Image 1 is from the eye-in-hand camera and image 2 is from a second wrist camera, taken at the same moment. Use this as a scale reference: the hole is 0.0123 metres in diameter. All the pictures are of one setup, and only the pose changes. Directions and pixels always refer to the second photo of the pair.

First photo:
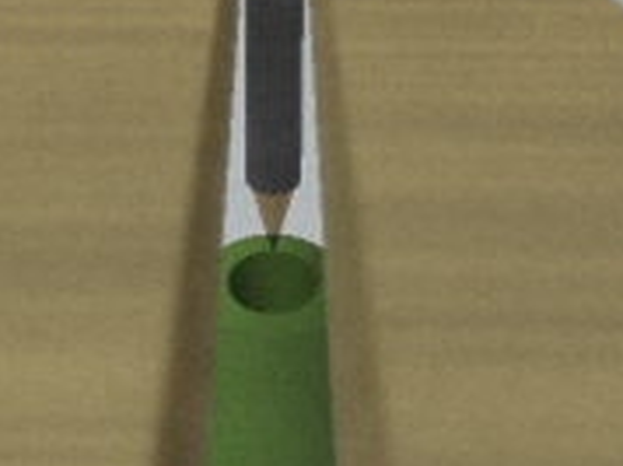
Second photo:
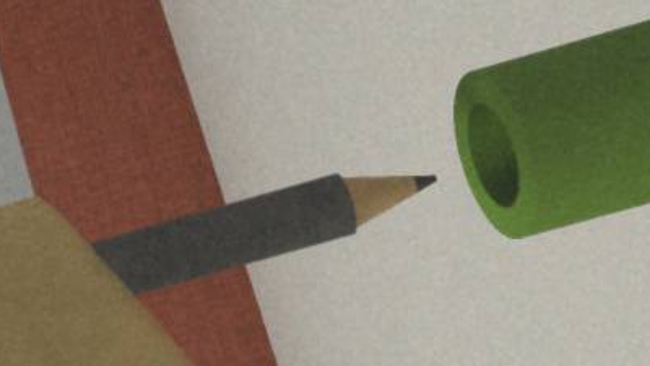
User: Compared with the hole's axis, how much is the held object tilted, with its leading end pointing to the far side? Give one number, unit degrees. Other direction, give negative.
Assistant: 0.1
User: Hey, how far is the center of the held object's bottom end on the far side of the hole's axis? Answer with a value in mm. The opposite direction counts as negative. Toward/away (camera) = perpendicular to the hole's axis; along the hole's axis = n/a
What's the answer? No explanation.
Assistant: -2.4
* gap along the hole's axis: 7.4 mm

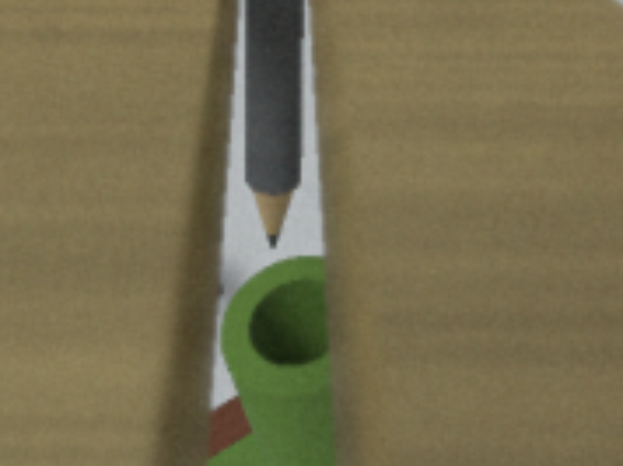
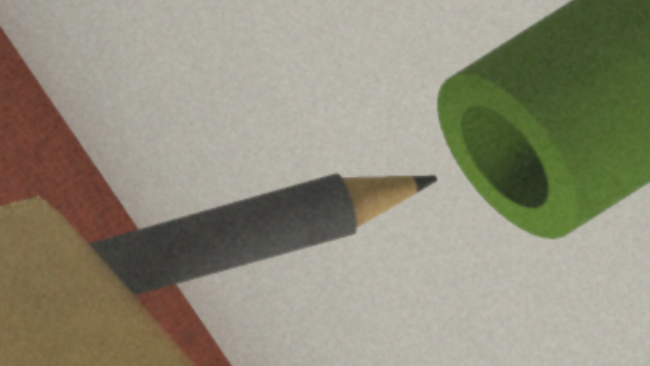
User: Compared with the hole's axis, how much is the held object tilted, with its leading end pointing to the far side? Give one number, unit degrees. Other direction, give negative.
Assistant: -3.1
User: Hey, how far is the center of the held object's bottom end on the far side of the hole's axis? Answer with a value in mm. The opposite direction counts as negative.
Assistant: 9.3
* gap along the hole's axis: 3.0 mm

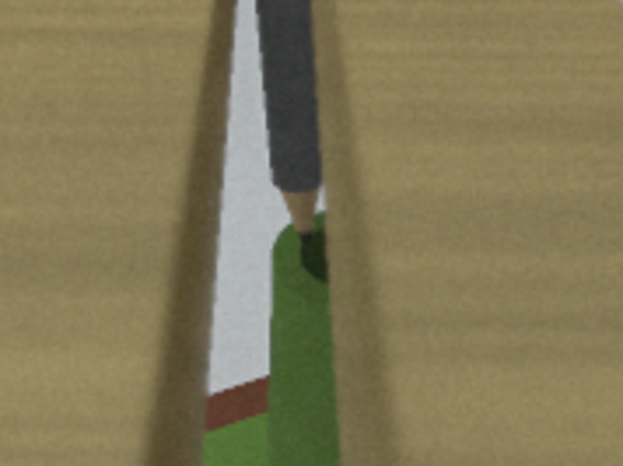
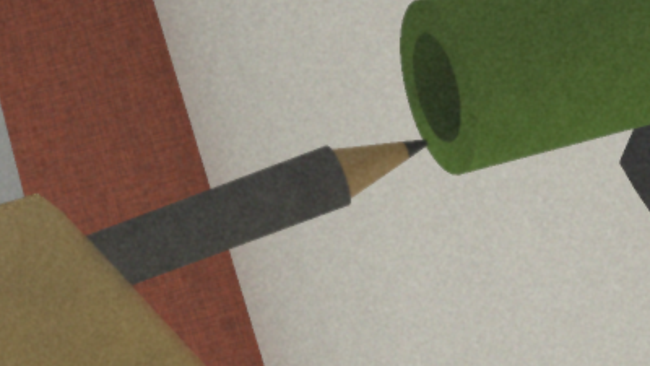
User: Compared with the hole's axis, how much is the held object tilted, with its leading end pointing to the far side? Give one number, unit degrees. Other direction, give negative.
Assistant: -0.8
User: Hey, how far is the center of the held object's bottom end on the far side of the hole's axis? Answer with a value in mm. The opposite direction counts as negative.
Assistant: 1.0
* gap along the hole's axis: 2.0 mm

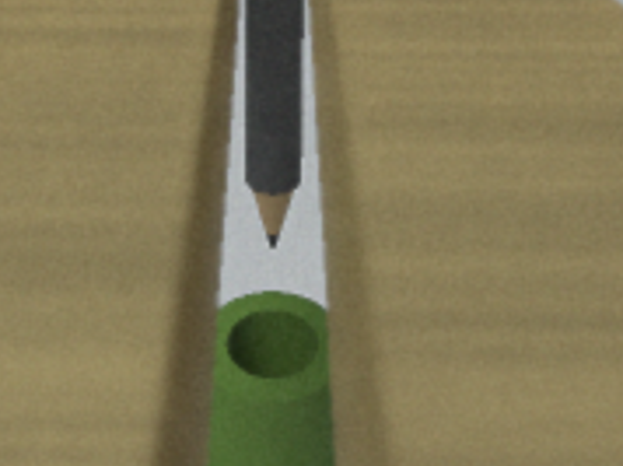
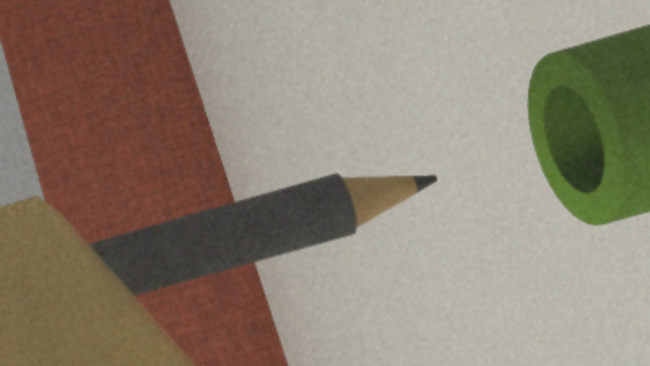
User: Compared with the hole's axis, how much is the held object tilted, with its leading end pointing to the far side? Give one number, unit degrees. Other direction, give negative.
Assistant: 0.0
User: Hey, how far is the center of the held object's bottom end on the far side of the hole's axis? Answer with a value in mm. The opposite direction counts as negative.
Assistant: 0.0
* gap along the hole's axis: 15.2 mm

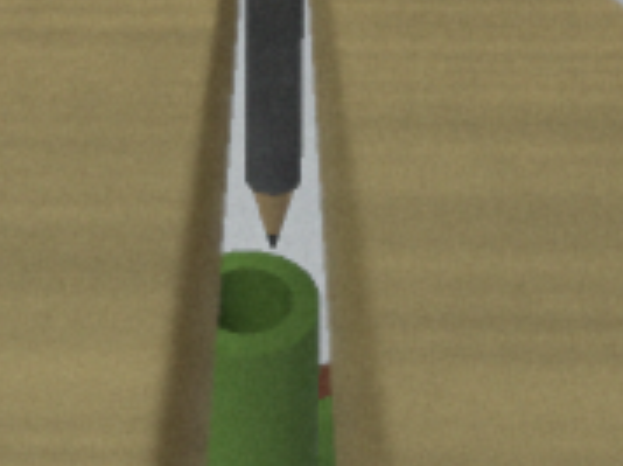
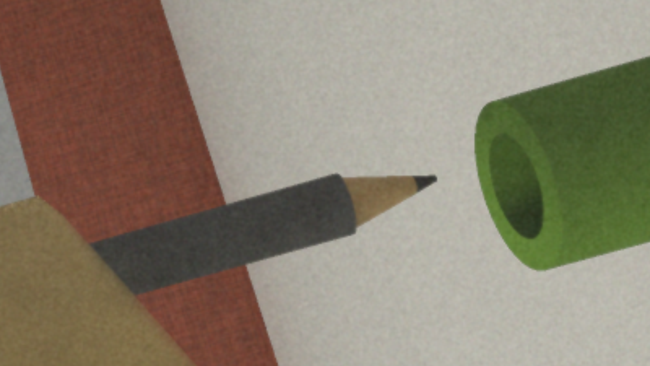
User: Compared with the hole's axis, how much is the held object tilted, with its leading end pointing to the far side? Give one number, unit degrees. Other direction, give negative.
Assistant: 0.0
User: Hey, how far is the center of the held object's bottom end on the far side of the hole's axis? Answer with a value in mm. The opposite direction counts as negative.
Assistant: -1.2
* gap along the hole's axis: 8.4 mm
